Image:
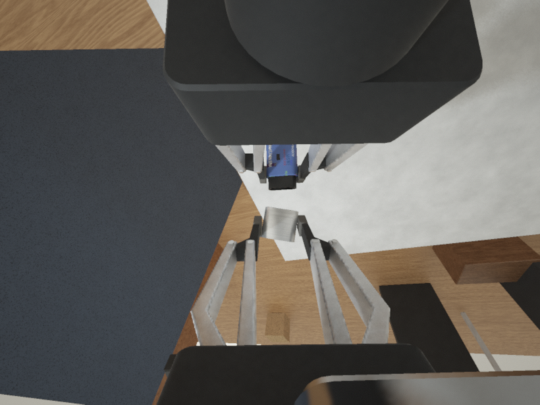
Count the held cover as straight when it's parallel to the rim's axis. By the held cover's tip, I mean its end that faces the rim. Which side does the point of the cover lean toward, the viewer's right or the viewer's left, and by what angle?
The viewer's right, 10.0°
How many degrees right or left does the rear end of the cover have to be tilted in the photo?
10.0° right.
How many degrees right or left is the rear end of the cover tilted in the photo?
10.0° left.
